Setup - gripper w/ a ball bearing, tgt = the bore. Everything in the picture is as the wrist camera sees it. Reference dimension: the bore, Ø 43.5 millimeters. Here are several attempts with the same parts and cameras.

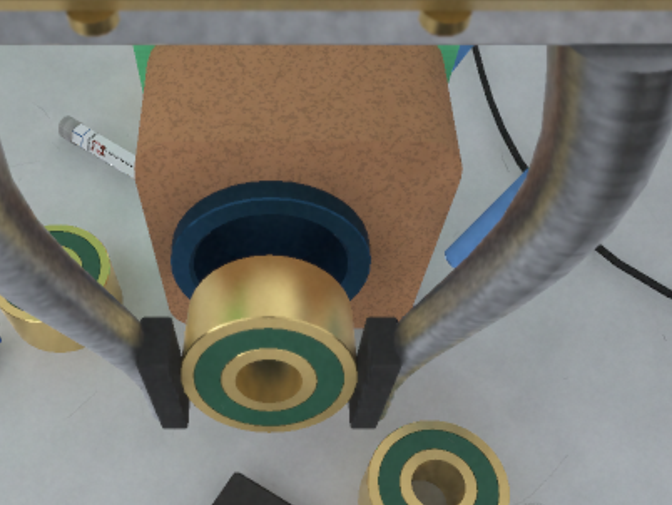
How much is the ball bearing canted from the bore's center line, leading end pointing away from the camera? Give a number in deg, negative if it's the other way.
12
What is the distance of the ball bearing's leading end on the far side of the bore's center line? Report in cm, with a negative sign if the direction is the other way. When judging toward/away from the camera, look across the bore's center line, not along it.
-0.33
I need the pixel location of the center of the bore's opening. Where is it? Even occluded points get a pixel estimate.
(270, 272)
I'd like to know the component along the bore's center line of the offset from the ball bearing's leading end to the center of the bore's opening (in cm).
1.87 cm

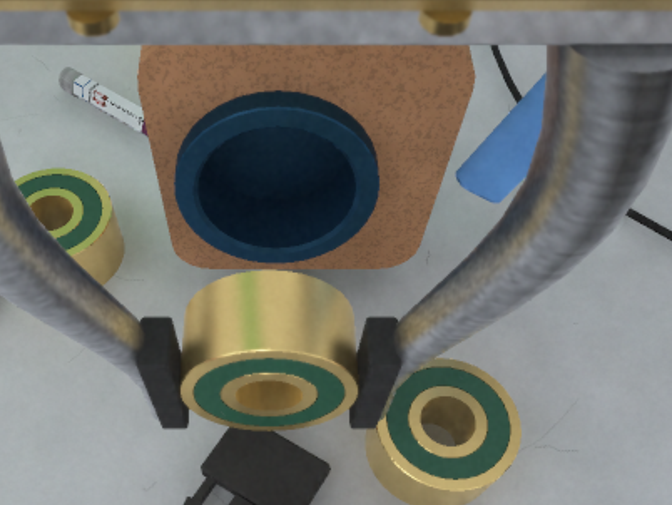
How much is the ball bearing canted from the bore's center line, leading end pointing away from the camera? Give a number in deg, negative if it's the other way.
0
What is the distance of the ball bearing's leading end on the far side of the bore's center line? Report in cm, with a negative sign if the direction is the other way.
0.45
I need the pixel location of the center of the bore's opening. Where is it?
(276, 198)
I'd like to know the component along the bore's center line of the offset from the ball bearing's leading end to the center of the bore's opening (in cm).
3.80 cm

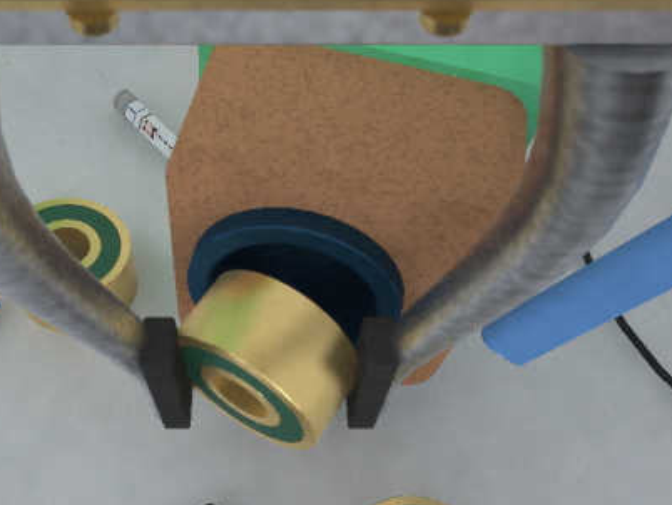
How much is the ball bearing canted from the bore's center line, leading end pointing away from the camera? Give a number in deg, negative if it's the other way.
-6
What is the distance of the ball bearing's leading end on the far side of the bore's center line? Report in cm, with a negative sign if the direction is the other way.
0.00
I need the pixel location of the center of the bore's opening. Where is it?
(291, 306)
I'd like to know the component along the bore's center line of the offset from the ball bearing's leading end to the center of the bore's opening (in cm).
0.86 cm

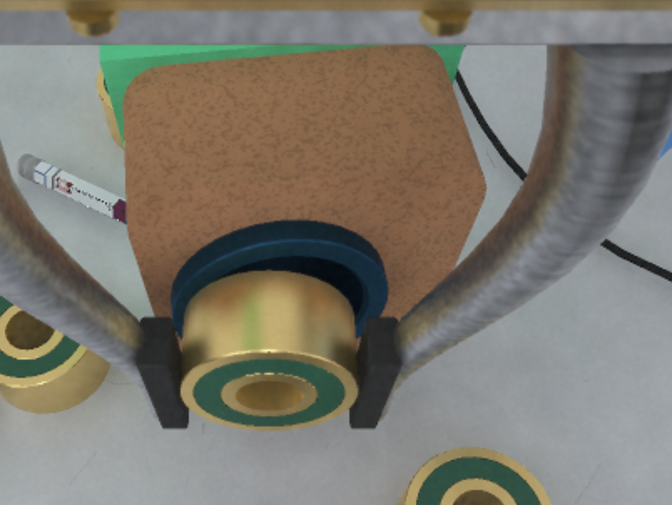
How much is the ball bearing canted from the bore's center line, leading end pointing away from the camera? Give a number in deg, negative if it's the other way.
1
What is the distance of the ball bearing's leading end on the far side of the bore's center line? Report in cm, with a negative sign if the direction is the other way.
-0.07
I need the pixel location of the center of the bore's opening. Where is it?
(281, 314)
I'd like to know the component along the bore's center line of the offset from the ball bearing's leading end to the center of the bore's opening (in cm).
0.27 cm
